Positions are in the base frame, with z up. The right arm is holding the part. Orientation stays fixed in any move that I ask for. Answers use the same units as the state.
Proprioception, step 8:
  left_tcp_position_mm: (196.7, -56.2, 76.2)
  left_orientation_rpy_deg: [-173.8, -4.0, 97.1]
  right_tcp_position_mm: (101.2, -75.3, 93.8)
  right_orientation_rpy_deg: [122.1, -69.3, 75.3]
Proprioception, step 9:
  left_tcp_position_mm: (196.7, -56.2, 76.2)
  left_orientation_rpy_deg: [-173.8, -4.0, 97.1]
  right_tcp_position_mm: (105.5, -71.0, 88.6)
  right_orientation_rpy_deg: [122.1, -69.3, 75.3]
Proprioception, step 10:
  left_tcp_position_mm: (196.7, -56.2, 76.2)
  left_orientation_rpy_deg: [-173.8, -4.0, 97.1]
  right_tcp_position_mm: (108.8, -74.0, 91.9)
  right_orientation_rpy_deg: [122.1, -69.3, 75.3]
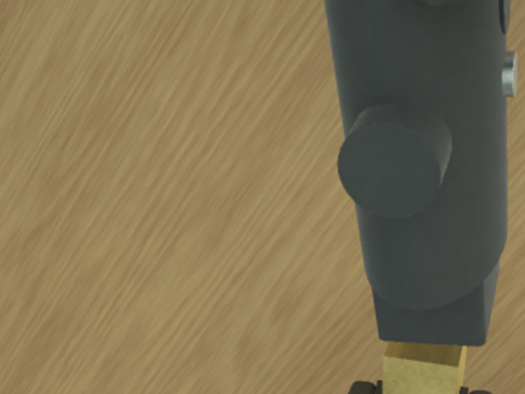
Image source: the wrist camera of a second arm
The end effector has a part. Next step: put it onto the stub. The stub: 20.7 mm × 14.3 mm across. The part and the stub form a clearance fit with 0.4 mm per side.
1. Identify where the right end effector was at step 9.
(105.5, -71.0, 88.6)
